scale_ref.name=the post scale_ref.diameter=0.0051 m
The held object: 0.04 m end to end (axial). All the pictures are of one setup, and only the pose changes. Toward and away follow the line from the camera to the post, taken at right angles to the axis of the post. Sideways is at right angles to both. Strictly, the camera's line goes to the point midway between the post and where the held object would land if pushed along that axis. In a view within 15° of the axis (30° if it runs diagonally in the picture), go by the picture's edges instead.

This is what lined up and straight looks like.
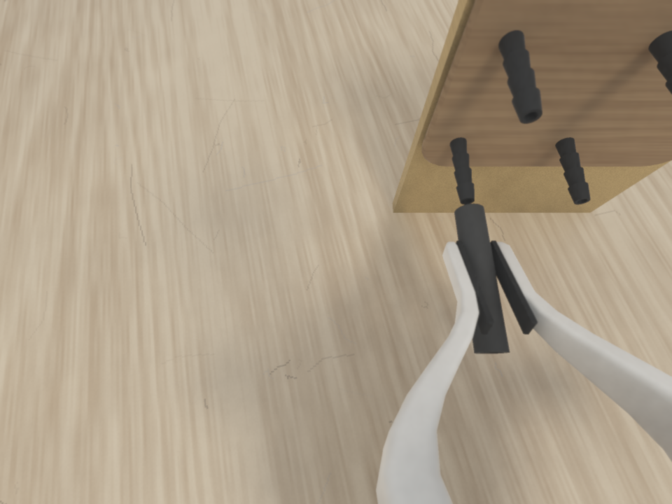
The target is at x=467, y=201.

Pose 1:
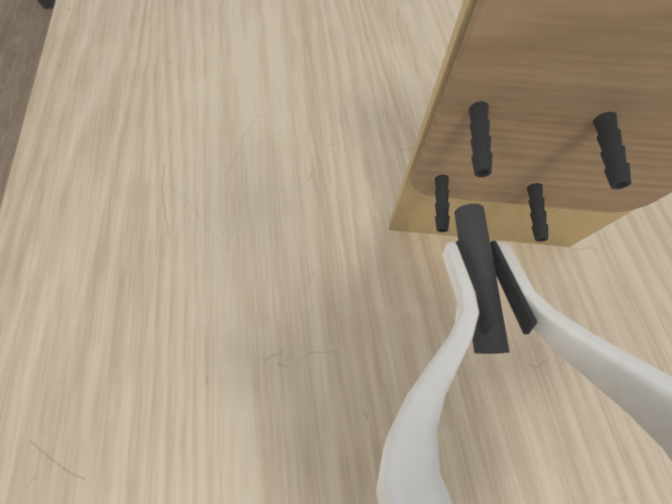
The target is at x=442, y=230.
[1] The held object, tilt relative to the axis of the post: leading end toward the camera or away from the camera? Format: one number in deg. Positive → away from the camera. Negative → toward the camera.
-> -3

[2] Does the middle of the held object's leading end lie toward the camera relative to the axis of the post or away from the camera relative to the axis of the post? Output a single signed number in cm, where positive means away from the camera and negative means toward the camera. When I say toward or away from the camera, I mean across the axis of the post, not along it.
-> -1.72
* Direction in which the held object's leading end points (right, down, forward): [0.00, -0.94, 0.35]

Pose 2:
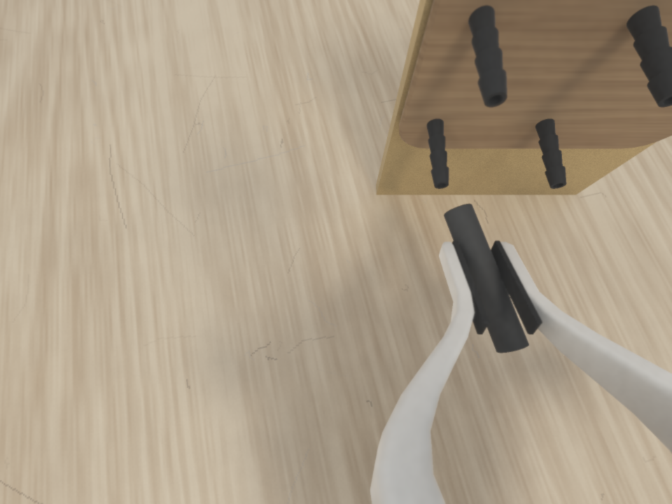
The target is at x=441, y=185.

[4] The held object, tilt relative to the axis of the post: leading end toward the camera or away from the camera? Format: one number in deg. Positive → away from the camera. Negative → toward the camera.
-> -11

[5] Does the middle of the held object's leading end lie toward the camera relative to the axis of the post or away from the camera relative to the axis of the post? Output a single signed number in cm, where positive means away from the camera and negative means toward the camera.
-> 0.23
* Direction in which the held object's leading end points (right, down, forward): [-0.29, -0.94, 0.19]

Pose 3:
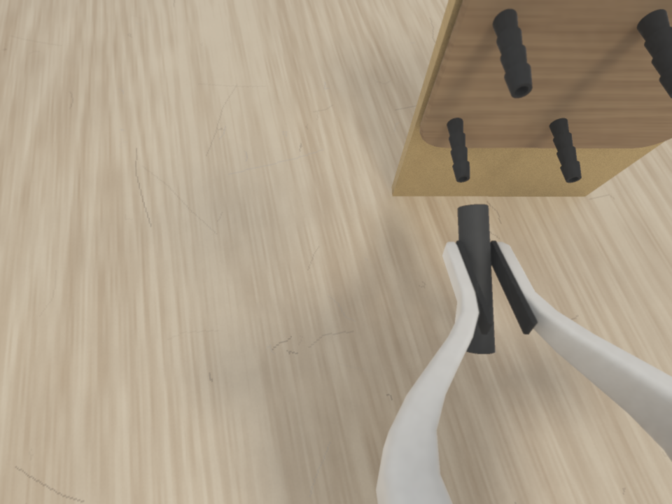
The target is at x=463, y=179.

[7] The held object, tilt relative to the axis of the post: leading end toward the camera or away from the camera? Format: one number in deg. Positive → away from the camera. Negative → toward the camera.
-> -17

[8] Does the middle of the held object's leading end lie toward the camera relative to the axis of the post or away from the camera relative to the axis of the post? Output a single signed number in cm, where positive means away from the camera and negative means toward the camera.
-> -0.43
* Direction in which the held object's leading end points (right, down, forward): [-0.03, -1.00, 0.04]

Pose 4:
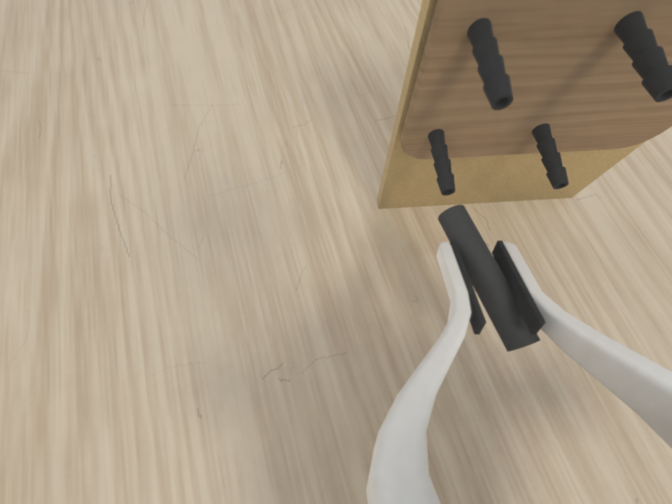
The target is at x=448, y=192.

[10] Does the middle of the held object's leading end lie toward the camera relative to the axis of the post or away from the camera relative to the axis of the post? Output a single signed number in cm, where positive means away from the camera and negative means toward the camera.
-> 0.10
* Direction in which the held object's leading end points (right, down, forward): [-0.33, -0.88, 0.35]

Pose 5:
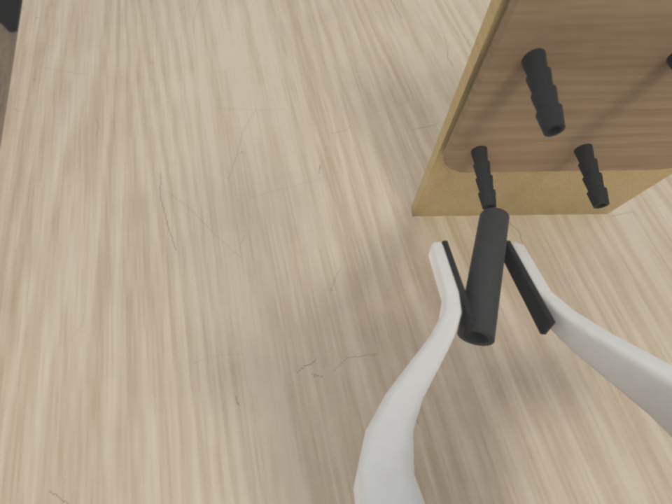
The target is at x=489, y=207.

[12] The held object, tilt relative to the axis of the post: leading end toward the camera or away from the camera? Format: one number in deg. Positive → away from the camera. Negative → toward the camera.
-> 23

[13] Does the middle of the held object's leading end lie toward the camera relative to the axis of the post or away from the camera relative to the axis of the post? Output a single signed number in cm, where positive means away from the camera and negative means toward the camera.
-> -0.17
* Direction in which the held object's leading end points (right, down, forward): [0.37, -0.76, 0.54]

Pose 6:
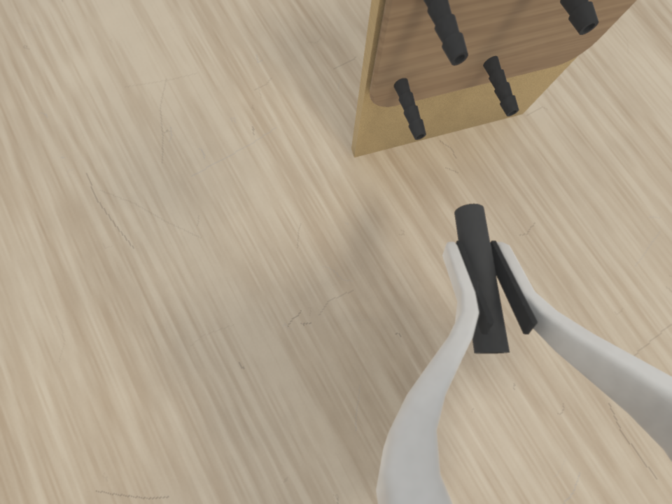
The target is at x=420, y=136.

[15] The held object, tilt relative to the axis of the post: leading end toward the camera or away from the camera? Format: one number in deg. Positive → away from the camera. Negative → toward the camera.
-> 16

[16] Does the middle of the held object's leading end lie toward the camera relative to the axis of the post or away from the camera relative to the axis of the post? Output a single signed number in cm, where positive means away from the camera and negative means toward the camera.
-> -0.78
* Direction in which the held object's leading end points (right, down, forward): [0.00, -0.94, 0.35]

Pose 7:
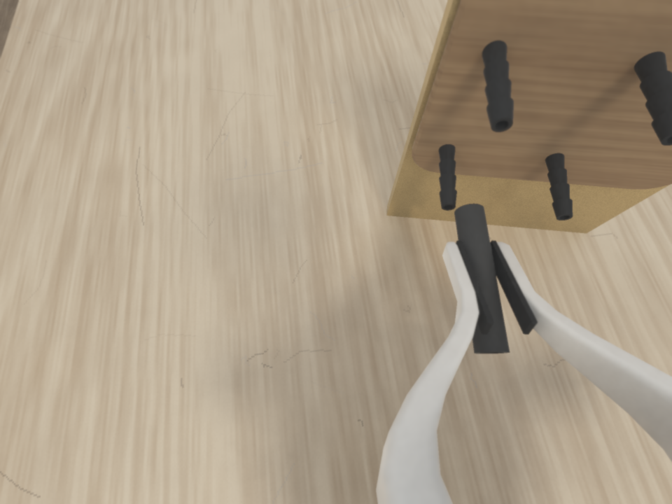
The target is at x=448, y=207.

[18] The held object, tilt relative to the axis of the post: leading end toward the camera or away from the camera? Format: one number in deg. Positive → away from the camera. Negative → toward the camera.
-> -2
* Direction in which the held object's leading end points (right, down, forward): [0.00, -0.94, 0.35]
